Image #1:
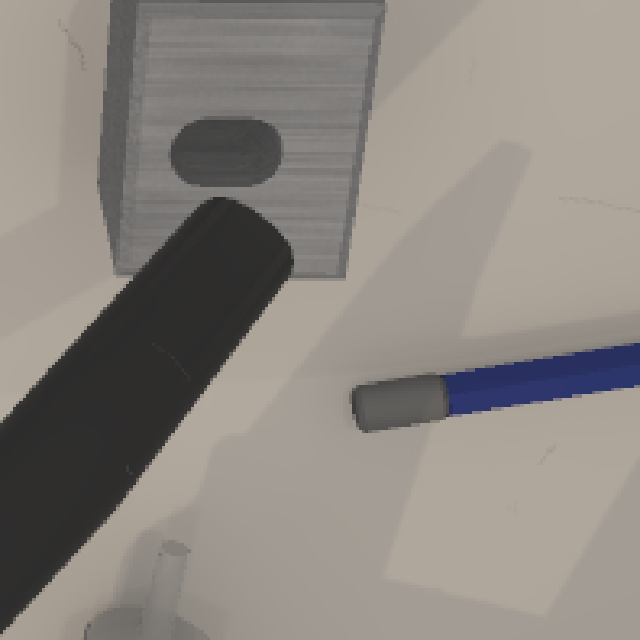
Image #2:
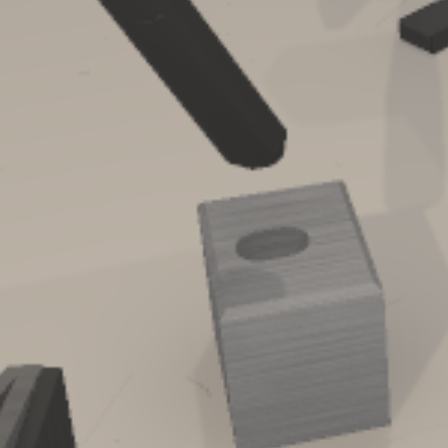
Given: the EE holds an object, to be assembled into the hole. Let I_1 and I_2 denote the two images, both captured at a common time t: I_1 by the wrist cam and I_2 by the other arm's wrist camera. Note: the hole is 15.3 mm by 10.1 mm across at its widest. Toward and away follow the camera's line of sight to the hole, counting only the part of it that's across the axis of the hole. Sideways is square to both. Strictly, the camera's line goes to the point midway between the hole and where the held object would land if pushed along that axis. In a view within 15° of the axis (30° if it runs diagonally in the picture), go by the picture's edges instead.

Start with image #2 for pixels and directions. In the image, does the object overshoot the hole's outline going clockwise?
Yes.
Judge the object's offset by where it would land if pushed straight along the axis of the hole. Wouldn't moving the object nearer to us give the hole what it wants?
No
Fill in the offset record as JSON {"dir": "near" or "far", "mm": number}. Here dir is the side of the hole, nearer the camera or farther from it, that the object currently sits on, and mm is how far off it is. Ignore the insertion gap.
{"dir": "near", "mm": 2.1}
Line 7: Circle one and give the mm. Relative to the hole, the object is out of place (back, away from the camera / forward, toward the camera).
Forward, toward the camera, 2.1 mm
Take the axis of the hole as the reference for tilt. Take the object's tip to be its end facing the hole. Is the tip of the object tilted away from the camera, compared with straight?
Yes
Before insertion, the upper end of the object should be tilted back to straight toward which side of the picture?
Right
